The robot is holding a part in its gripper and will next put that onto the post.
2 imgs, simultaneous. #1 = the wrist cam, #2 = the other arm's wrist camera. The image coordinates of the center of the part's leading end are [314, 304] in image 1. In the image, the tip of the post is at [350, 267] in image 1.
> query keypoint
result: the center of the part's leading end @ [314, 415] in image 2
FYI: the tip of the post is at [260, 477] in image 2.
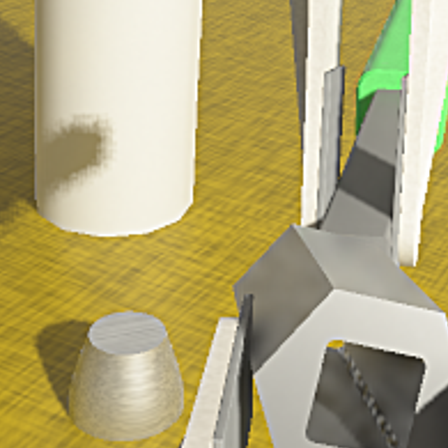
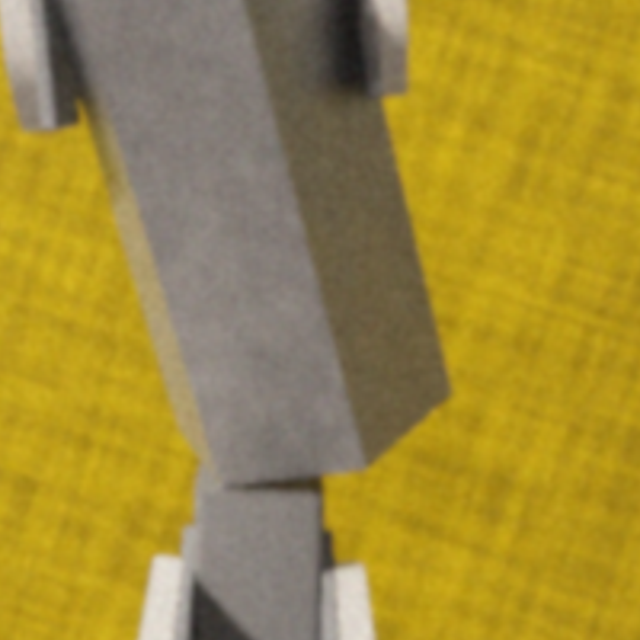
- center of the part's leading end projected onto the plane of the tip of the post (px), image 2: [312, 466]
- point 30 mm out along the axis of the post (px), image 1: [313, 386]

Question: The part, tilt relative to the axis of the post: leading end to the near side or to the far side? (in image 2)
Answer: far side

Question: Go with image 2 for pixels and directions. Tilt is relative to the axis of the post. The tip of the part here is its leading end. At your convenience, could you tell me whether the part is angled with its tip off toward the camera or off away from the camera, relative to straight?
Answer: Away
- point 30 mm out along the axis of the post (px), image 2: [268, 80]

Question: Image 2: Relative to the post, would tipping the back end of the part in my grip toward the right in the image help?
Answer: Yes
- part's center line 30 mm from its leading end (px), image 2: [215, 52]
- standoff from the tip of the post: 4.0 mm
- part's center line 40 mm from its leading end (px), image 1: [362, 392]
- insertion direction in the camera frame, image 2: [-0.02, 1.00, 0.08]
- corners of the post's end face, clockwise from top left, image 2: [200, 460], [321, 463], [325, 495], [194, 492]

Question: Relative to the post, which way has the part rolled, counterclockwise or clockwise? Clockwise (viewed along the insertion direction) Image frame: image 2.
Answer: clockwise

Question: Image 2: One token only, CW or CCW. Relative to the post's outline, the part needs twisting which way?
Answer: CCW

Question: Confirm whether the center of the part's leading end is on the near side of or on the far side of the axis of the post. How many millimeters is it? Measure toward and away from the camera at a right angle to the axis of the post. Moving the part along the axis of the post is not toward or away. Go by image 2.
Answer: far side, 3.7 mm
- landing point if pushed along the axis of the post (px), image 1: [319, 290]
